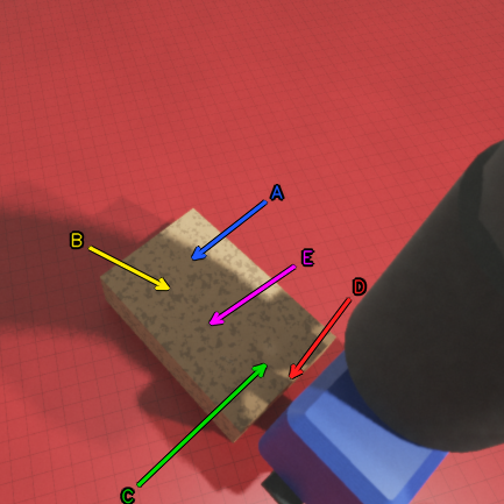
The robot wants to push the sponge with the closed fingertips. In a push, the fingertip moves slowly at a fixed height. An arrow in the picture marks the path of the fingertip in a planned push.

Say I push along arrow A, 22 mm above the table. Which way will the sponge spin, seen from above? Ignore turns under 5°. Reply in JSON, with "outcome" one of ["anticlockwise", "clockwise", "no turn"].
{"outcome": "anticlockwise"}

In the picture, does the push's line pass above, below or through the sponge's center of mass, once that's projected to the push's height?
Above it

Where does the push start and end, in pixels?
From (264, 202) to (193, 257)
